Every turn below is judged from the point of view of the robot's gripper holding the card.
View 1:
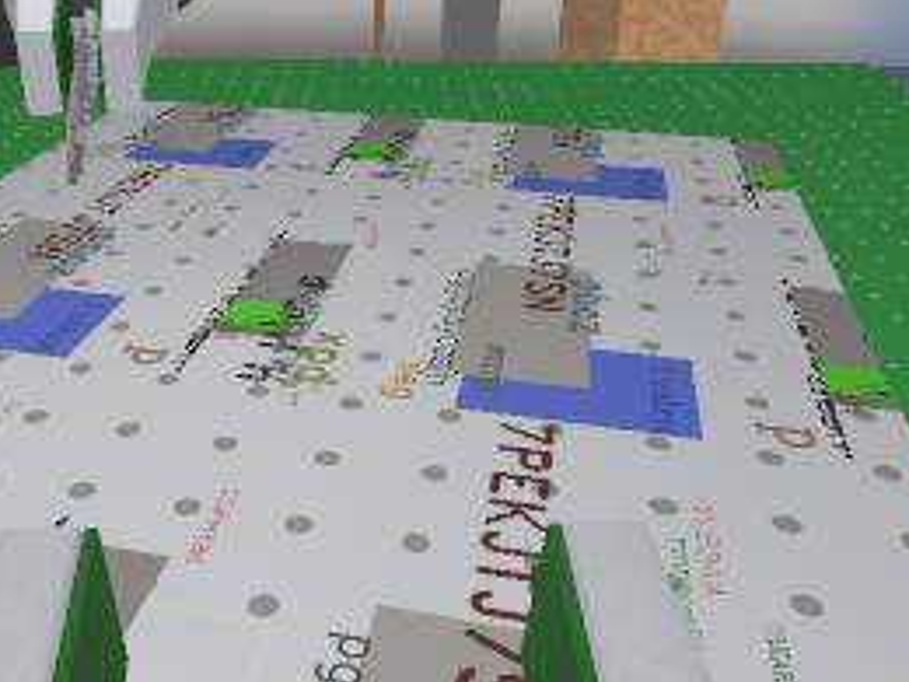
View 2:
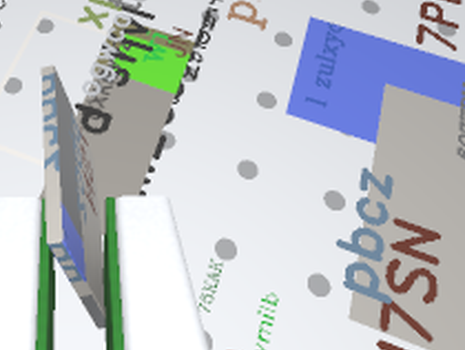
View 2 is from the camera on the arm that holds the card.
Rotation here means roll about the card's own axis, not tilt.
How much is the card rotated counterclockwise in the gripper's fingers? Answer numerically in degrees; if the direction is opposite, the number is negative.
+16
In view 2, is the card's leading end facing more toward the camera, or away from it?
Away
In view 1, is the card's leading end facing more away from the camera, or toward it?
Toward
